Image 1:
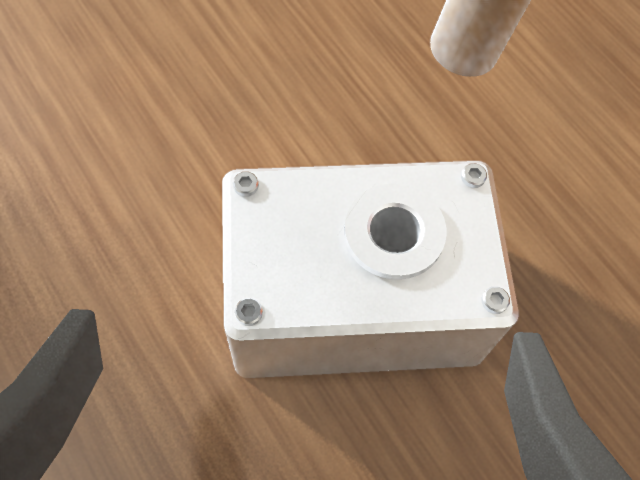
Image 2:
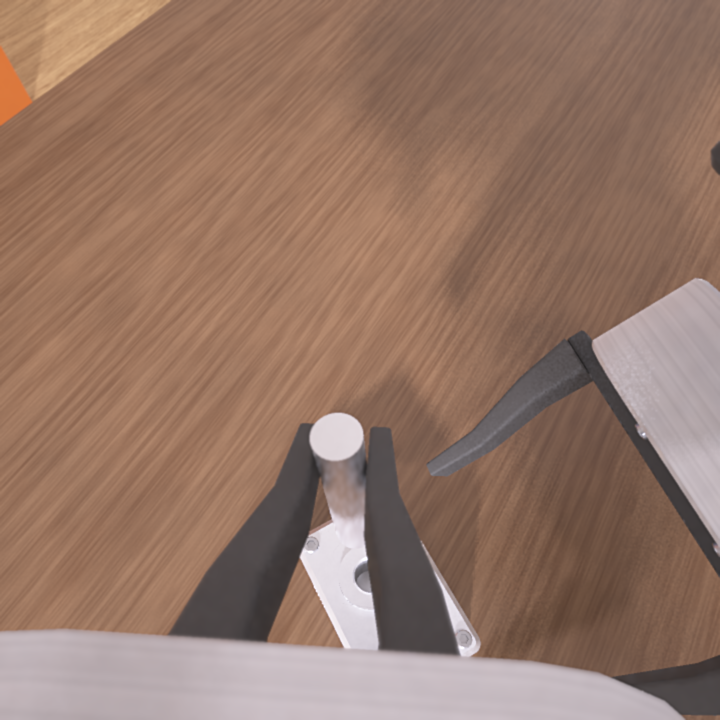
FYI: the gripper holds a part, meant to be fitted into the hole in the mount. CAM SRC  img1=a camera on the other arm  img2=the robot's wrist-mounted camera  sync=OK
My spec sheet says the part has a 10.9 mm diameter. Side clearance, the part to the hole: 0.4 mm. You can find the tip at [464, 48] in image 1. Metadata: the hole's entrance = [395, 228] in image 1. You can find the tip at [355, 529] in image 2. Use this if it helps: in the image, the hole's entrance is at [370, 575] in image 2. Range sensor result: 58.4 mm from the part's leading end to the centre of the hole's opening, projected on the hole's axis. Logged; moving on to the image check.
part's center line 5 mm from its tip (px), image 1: [474, 26]
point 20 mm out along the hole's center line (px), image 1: [408, 184]
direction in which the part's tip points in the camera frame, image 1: [-0.14, 0.42, 0.89]
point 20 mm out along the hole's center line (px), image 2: [370, 564]
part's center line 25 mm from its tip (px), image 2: [348, 492]
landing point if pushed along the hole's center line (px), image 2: [359, 570]
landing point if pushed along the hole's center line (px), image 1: [409, 217]
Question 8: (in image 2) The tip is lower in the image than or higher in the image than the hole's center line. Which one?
higher
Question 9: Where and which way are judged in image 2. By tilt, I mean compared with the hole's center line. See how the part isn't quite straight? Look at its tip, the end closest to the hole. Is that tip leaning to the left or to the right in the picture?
Right
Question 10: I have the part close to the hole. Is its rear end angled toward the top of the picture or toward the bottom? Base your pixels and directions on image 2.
Top
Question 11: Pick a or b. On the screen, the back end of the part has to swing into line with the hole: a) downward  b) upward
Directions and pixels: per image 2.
a
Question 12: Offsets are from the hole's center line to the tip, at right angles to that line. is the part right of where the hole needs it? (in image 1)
yes
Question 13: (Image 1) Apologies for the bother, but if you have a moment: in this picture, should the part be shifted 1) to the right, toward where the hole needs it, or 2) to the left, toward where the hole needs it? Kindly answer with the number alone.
2
